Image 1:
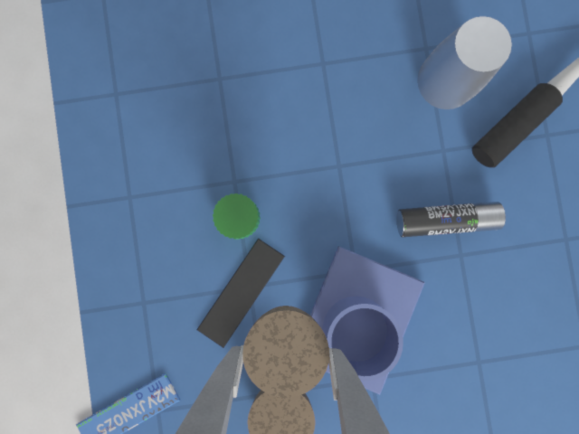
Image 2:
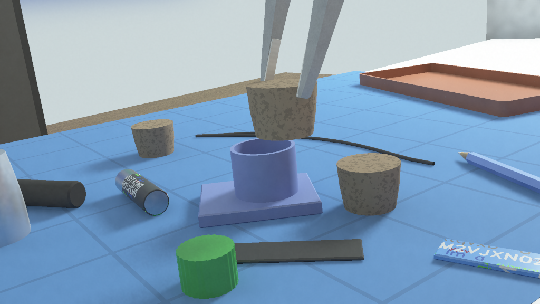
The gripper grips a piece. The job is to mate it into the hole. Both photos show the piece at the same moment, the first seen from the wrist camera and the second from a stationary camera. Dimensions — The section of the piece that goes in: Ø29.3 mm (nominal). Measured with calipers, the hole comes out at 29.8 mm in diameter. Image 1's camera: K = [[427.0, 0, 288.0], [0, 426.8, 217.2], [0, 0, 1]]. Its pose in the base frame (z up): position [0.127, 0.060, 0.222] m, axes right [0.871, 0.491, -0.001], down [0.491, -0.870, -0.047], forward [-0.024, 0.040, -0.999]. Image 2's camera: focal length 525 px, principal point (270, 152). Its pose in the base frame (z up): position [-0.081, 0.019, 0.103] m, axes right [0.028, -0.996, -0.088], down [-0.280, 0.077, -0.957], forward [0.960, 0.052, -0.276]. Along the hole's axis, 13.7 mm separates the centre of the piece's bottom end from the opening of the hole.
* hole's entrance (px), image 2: (262, 145)
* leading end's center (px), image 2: (284, 133)
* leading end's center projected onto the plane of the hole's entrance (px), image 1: (285, 329)
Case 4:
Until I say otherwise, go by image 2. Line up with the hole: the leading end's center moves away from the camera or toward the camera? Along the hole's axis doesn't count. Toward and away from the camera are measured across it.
away
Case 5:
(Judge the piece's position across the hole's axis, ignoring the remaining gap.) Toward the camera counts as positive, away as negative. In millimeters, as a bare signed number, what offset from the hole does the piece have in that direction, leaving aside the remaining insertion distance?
34
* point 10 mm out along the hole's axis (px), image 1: (369, 347)
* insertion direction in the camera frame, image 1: [0.00, 0.05, 1.00]
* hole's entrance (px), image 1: (365, 342)
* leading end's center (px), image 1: (285, 337)
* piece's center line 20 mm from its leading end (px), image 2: (281, 89)
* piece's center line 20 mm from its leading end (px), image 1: (286, 351)
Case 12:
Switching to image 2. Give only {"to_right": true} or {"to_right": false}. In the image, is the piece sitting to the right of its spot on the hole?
{"to_right": true}
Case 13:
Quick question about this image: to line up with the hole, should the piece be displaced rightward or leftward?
It should be displaced leftward.
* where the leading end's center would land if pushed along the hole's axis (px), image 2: (286, 163)
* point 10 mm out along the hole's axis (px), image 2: (260, 126)
